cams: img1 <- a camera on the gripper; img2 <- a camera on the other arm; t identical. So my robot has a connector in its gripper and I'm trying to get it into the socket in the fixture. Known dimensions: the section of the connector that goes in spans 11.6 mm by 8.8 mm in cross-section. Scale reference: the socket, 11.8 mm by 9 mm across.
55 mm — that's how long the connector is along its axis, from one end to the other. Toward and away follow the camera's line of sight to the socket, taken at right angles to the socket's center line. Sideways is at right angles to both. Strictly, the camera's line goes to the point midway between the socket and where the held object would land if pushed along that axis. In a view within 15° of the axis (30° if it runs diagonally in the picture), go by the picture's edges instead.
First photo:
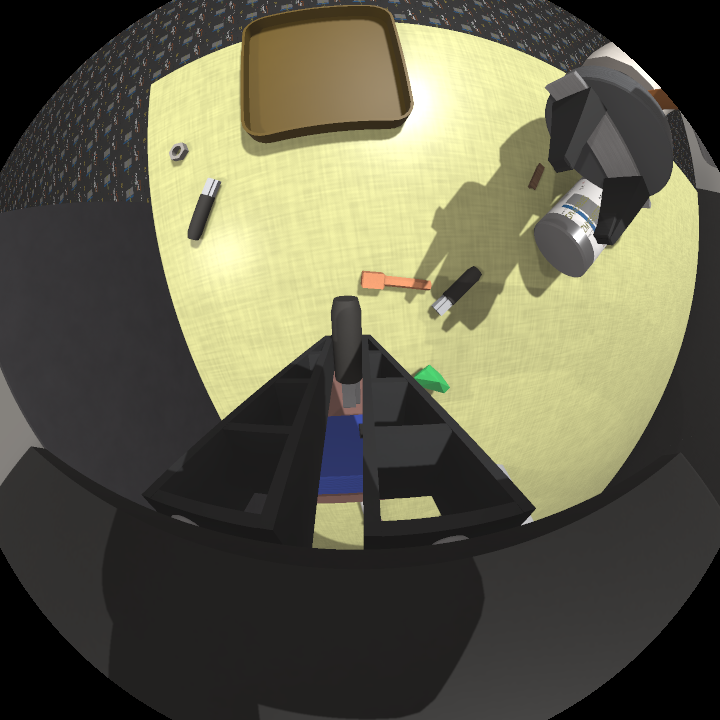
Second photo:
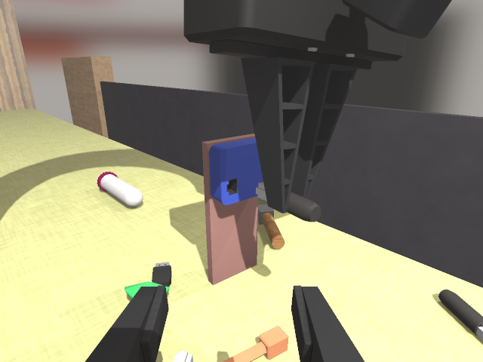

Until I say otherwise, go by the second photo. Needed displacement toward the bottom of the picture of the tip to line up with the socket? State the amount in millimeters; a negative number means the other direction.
7.8

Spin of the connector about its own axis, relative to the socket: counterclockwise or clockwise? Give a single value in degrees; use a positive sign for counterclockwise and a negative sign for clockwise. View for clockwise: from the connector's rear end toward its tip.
-4

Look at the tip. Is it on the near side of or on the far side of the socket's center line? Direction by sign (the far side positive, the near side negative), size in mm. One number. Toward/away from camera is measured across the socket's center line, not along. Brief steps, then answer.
The second photo: tip at (261, 189), socket at (232, 186)
The first photo: tip at (350, 401), socket at (366, 430)
Let g be the gap along the axis, d the offset away from the second photo's camera, and s the offset downward in the second photo
s ≈ -7.8 mm
In the second photo it looks 20.5 mm out along the axis: 0.65 g + 0.76 d + 0.02 s = 20.5
In the first photo it looks -8.4 mm across the axis (right is positive): -0.89 d + 0.46 s = -8.4
Solving: g = 25.5 mm, d = 5.4 mm
Answer: 5.4
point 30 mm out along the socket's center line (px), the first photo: (365, 389)
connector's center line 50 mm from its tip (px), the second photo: (309, 211)
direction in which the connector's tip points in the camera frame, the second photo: [-0.60, -0.28, 0.75]
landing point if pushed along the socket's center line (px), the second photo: (241, 180)
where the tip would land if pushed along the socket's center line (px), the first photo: (351, 435)

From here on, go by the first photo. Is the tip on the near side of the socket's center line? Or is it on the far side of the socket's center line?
near side

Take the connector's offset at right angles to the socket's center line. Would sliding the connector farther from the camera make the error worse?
No
